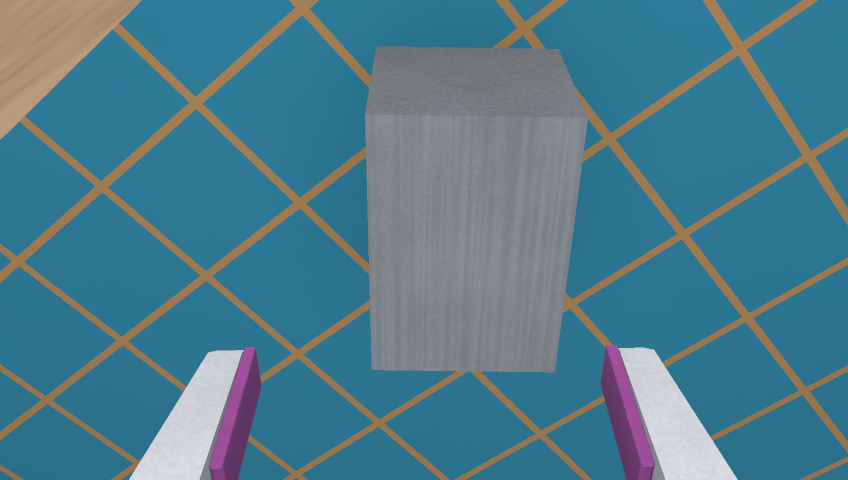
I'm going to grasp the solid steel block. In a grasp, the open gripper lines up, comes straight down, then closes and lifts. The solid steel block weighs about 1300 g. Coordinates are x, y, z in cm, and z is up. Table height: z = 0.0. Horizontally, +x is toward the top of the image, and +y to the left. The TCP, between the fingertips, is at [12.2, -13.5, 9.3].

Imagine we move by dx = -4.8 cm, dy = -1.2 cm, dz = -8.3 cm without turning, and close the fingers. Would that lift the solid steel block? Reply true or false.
false

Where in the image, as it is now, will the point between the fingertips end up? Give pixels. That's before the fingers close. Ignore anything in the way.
[467, 308]

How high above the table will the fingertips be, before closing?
1.0 cm

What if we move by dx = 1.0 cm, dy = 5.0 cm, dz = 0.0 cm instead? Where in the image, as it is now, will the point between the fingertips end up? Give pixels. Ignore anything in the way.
[155, 321]

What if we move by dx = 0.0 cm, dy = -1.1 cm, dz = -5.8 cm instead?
[472, 212]

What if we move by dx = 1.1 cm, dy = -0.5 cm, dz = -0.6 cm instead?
[459, 299]

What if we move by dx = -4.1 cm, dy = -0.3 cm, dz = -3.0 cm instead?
[440, 413]

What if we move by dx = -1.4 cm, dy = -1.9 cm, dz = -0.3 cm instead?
[526, 408]

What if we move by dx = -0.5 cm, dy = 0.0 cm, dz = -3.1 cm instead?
[429, 291]
